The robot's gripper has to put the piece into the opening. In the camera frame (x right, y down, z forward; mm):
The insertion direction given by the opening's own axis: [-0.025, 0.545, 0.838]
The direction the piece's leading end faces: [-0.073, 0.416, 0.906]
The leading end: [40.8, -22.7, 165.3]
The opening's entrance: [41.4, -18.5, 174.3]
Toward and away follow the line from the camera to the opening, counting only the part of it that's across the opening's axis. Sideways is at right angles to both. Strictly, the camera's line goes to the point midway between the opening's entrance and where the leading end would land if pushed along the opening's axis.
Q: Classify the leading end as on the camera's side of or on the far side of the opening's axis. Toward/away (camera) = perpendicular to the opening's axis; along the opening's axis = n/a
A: camera's side

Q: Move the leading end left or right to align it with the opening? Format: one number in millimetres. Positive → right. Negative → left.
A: 0.2

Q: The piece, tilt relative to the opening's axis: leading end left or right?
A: left

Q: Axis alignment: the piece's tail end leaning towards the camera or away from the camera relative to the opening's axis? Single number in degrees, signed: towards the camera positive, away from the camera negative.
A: 7
